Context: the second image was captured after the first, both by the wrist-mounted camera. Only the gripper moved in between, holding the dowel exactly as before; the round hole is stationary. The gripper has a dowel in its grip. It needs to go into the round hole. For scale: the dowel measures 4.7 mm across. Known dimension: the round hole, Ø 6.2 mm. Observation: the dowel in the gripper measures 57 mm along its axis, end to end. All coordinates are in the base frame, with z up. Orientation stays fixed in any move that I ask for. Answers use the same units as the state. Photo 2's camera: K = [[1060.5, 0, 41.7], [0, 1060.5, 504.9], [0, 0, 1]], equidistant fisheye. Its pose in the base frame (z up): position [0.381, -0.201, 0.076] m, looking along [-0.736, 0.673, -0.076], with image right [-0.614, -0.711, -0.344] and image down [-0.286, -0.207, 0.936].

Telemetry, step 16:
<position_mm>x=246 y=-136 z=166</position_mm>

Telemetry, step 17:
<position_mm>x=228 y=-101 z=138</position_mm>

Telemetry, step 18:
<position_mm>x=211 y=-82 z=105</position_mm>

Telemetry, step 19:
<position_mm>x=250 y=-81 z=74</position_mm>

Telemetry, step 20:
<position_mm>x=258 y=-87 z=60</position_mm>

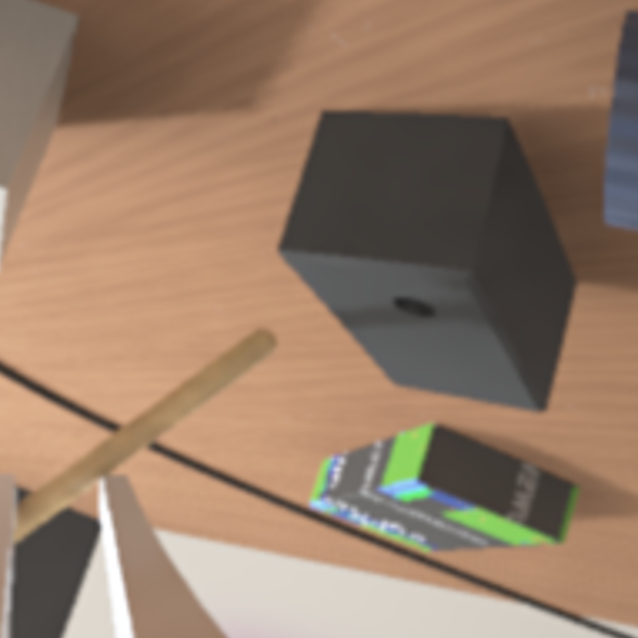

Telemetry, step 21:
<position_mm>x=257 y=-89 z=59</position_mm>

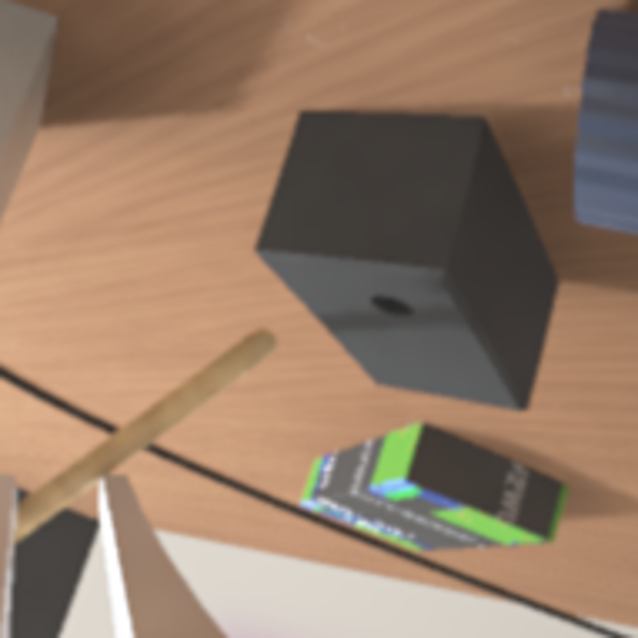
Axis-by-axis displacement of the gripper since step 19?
x=7 y=-8 z=-15
